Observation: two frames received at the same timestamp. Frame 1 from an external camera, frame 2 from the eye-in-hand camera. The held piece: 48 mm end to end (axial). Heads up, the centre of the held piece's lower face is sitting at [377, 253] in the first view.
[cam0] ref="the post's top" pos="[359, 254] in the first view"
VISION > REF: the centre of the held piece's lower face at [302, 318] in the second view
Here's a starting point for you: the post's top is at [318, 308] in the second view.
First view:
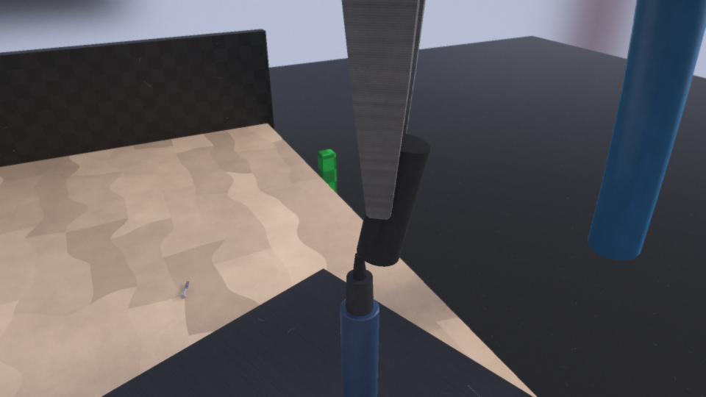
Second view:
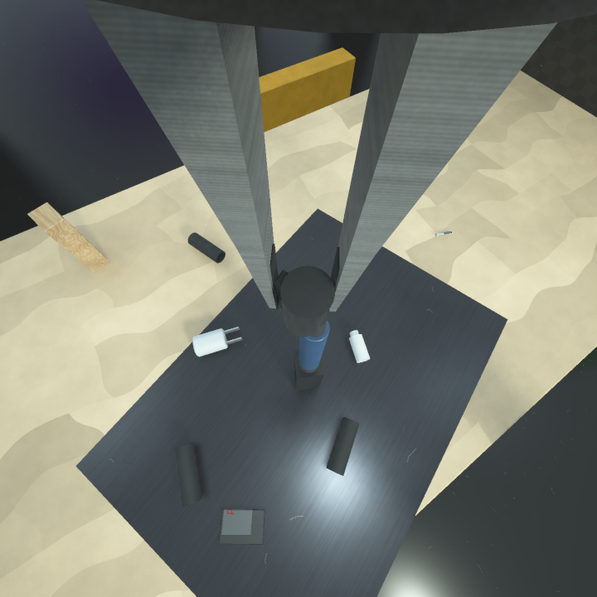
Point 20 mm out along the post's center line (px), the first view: [359, 212]
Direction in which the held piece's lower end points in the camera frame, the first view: [-0.19, 0.85, 0.49]
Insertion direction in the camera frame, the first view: [0.01, 0.87, 0.49]
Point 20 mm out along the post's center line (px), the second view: [321, 290]
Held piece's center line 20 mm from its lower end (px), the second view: [304, 310]
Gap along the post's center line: 6.7 mm
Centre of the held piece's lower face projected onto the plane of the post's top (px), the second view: [302, 323]
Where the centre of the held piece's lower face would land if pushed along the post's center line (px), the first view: [377, 267]

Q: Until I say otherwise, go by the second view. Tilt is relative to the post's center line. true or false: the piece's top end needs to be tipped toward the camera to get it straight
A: false

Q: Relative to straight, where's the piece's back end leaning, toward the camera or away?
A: It's leaning toward the camera.

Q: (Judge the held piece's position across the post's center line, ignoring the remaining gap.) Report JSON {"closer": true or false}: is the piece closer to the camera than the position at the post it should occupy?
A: {"closer": true}

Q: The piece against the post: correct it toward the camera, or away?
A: away

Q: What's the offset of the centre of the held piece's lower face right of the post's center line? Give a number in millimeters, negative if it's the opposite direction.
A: -6.9
